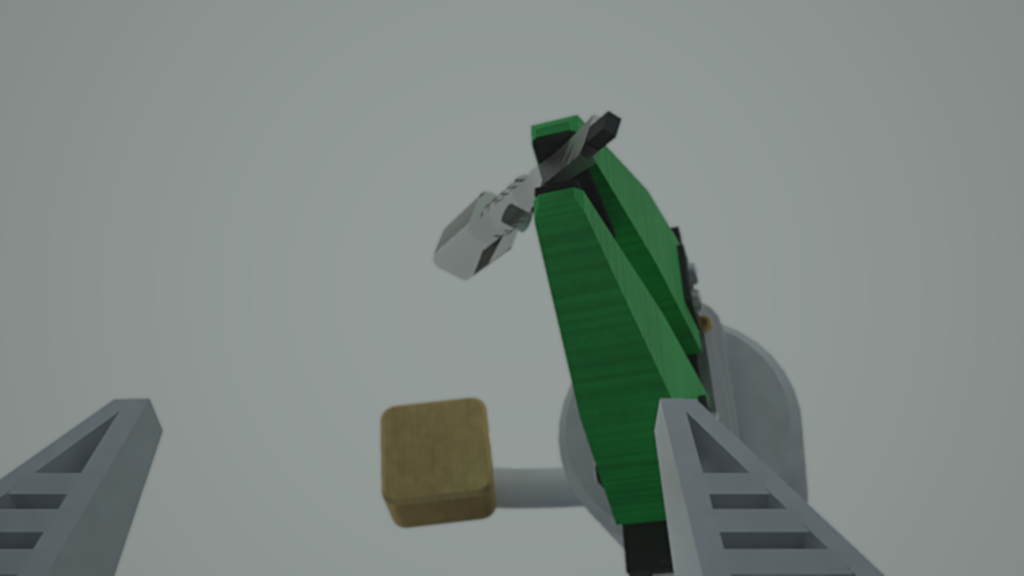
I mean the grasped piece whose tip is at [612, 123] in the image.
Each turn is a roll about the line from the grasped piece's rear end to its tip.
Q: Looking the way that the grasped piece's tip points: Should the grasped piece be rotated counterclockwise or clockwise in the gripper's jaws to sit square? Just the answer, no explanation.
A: Clockwise

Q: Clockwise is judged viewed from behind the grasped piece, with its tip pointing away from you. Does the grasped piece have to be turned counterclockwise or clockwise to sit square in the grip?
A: Clockwise

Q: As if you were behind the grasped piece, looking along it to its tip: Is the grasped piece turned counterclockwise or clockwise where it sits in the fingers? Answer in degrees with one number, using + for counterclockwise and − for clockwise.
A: 14.3

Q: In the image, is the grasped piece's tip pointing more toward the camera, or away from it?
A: Toward

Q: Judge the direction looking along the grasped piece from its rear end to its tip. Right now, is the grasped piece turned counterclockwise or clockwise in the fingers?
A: Counterclockwise
